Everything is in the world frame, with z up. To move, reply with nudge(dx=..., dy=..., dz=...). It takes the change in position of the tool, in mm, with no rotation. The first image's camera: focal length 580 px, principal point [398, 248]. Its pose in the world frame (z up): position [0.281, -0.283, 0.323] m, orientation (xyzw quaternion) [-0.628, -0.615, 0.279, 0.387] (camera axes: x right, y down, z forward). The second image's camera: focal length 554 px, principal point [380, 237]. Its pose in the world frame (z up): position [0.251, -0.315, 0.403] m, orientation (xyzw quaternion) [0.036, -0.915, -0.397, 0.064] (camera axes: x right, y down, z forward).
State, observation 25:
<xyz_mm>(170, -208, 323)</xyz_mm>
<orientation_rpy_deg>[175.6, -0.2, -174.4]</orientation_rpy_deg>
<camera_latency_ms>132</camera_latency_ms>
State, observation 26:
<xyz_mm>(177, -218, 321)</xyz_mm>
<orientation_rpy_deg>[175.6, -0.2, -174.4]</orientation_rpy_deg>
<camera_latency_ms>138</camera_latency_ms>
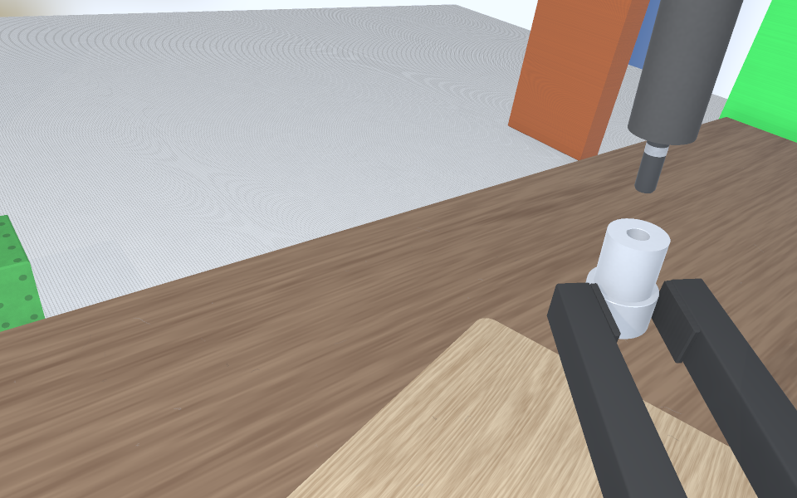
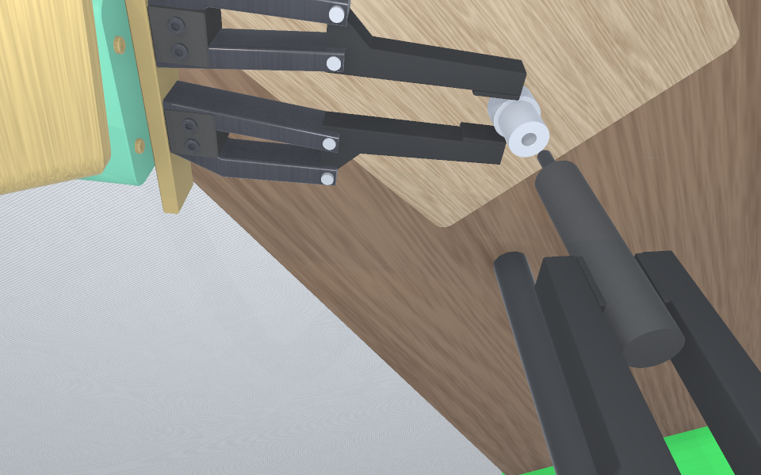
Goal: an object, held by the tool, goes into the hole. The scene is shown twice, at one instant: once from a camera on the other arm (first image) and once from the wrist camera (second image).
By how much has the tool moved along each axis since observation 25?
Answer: (7, -10, -2)
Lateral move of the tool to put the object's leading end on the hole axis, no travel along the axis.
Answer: nudge(dx=1, dy=1, dz=0)
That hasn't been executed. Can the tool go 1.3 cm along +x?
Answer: nudge(dx=13, dy=0, dz=0)
